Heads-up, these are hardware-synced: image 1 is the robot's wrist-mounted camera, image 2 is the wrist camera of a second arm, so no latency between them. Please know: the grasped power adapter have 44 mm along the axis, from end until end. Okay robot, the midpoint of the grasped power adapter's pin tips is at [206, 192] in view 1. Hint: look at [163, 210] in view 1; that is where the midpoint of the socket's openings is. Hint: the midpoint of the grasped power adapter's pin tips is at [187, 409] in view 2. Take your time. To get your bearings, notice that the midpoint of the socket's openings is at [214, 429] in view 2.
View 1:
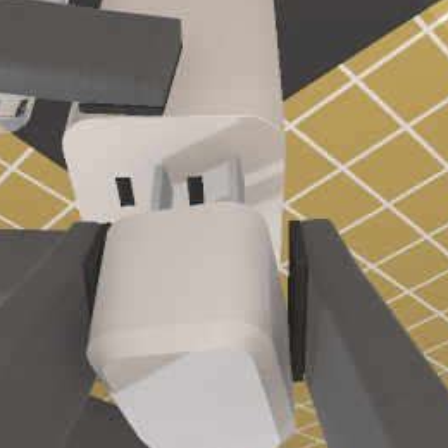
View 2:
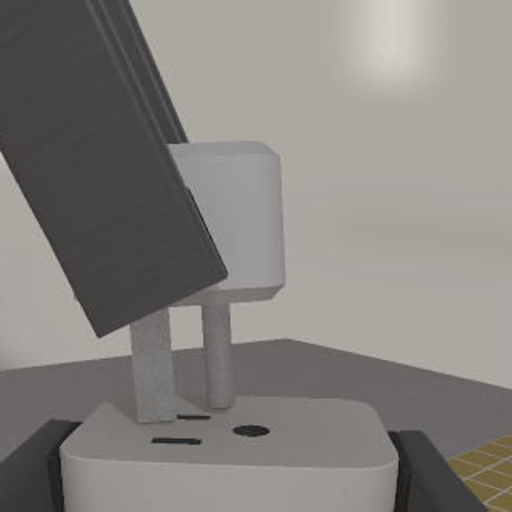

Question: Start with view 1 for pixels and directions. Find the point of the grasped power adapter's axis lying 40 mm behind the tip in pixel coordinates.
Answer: [199, 389]
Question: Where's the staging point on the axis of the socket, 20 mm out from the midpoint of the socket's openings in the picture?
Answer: [155, 300]
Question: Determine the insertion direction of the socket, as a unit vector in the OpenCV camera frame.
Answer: [0.00, -0.70, 0.71]
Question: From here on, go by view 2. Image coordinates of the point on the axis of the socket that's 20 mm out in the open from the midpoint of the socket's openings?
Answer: [215, 304]
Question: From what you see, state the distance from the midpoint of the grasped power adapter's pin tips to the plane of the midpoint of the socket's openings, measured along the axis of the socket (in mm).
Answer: 0.8 mm
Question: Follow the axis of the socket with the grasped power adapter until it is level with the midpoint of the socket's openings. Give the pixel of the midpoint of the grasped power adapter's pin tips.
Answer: [187, 414]
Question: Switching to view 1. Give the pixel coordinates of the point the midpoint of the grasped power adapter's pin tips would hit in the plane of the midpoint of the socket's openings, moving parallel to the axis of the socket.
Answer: [207, 189]
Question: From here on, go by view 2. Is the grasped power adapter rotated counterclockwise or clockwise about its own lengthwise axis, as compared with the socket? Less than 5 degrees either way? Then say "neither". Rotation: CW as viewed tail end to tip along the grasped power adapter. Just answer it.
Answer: counterclockwise
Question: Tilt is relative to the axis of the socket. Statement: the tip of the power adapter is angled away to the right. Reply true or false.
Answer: true
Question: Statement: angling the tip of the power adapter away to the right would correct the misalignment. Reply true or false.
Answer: false
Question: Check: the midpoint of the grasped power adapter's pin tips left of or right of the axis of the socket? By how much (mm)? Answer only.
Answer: left, 4.4 mm
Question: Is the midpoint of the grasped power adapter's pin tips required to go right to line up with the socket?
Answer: yes
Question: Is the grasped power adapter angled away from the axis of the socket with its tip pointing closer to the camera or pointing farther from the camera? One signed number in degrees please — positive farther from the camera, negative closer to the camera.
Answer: -1
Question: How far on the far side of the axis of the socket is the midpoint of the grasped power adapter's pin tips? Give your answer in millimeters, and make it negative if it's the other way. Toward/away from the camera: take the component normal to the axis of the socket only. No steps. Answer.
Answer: 9.0
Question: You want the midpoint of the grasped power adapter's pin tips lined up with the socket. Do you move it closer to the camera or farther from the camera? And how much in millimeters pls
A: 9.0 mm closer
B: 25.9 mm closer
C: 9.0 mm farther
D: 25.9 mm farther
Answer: A
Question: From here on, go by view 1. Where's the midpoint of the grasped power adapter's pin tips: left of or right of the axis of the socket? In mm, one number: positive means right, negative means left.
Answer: 7.6
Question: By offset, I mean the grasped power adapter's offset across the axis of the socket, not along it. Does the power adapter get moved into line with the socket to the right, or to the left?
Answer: left
